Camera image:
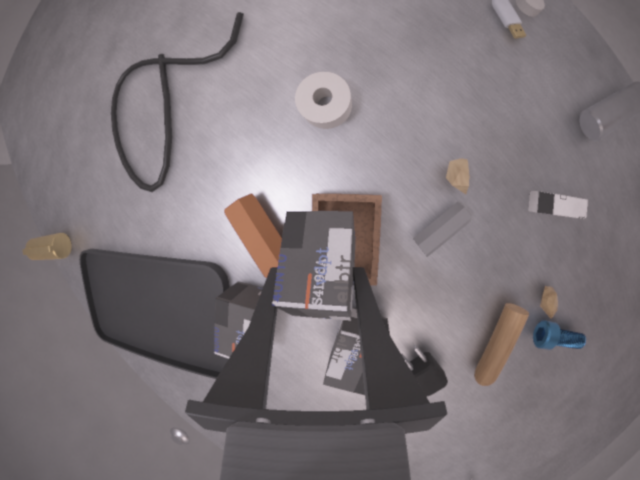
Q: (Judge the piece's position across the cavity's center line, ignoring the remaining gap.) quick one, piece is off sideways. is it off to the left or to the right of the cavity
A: to the left

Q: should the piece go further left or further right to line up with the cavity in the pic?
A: further right

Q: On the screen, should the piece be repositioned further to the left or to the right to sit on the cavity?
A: It should be repositioned further to the right.

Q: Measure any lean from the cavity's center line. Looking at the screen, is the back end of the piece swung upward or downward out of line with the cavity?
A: upward

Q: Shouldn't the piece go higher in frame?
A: Yes

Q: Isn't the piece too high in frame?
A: No

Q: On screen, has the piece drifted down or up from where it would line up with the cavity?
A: Down
